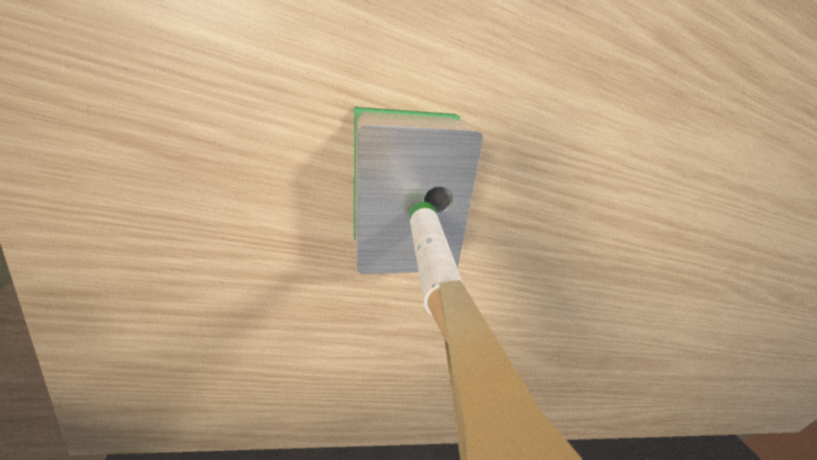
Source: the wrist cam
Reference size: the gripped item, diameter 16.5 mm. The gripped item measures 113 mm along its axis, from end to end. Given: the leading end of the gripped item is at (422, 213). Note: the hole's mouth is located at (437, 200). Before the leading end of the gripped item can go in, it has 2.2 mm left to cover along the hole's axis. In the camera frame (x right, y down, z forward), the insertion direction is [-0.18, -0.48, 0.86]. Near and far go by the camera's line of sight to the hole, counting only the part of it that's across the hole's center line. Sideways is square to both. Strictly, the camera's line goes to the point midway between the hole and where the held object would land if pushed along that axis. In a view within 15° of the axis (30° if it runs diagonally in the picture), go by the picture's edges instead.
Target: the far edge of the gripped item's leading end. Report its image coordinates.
(427, 223)

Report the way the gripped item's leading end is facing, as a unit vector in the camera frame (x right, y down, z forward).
[-0.07, -0.43, 0.90]

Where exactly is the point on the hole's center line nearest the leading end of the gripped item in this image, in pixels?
(438, 202)

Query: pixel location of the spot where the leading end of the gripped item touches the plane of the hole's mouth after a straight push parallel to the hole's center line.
(421, 212)

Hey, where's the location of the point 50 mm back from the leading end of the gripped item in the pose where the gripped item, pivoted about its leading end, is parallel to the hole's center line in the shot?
(444, 259)

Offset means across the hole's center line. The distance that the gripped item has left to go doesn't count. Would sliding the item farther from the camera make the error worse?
Yes

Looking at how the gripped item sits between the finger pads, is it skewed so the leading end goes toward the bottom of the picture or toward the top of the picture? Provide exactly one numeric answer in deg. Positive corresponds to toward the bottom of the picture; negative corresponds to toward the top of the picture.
0

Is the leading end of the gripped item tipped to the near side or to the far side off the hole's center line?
Far side

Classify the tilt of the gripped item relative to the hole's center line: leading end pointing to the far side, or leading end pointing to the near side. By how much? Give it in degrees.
Far side, 6°

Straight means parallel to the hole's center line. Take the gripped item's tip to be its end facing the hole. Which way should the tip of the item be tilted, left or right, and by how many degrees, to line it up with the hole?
Left, 4 degrees

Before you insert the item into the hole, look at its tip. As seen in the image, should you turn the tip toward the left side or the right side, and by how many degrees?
The left side, 4 degrees
